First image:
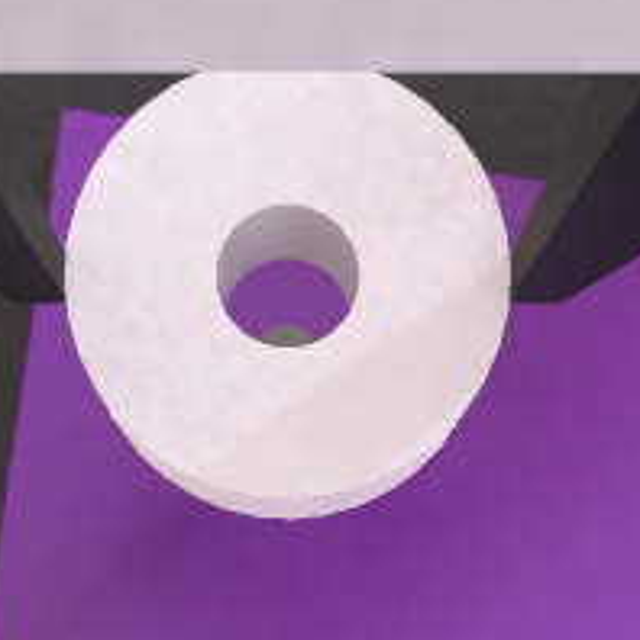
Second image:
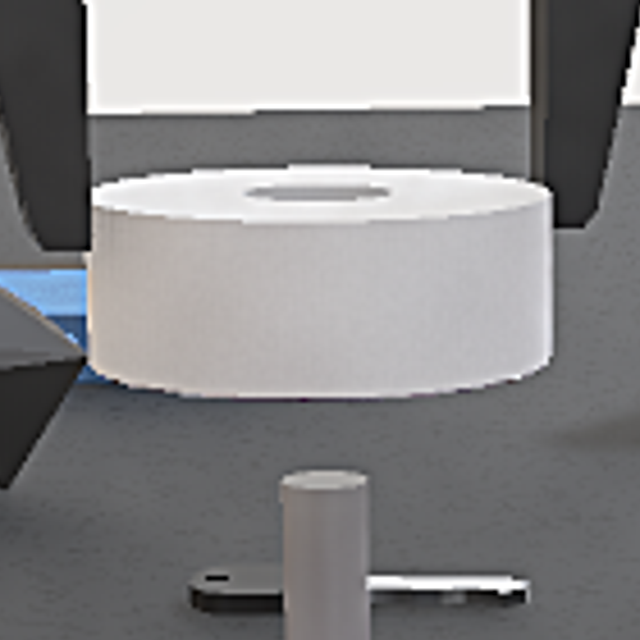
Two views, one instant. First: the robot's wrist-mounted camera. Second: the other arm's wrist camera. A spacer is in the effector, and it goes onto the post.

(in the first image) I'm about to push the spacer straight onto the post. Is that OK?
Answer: Yes. It's lined up and straight, so push it straight on.

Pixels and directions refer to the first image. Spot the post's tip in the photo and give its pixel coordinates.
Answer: (286, 359)

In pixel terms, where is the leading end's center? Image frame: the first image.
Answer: (287, 322)

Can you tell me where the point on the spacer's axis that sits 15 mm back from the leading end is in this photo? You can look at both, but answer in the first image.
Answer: (287, 280)

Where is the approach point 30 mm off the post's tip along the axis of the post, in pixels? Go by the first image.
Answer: (286, 281)

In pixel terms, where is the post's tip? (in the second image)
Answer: (324, 479)

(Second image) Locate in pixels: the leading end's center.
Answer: (320, 359)

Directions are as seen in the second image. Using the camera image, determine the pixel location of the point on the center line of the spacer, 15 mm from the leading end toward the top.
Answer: (318, 205)

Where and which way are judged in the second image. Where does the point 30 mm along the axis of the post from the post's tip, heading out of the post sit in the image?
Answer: (319, 171)

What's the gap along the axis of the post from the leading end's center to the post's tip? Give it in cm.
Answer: 1.16 cm

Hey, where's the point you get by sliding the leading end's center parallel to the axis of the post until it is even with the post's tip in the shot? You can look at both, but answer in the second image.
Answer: (322, 477)

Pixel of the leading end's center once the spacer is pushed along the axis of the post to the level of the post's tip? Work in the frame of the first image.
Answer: (287, 349)
